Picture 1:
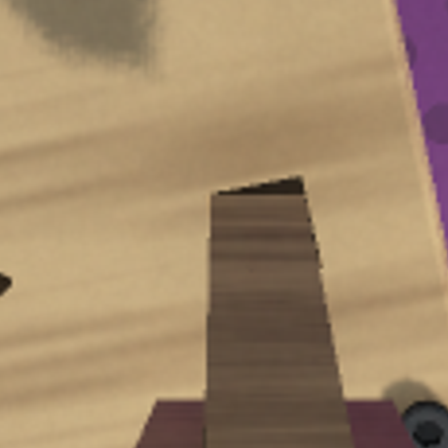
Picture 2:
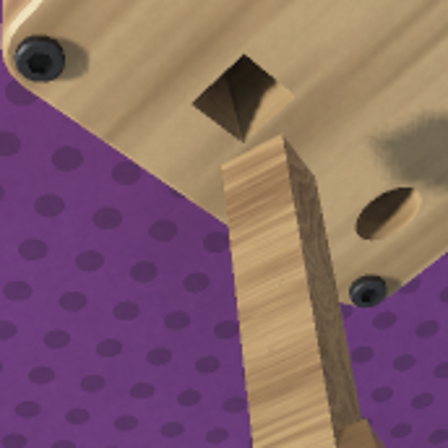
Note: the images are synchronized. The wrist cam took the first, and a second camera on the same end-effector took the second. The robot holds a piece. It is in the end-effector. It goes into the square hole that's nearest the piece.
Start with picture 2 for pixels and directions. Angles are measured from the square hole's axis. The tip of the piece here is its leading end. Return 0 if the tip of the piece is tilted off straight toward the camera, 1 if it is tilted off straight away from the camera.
0
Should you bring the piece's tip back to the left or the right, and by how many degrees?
The left, 5°
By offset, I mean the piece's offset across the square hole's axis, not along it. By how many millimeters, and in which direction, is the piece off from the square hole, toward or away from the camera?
3 mm away from the camera
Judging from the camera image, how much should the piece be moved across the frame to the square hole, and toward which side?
1 mm toward the left
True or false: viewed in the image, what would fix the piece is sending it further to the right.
False
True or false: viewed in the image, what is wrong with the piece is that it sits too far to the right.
True
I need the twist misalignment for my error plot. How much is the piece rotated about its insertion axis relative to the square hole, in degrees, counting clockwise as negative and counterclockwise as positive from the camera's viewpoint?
-13°
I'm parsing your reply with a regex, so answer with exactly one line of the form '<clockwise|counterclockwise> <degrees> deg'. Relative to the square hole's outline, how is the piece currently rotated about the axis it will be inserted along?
clockwise 13 deg
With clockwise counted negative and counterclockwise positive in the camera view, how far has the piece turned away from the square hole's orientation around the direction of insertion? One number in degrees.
-13°
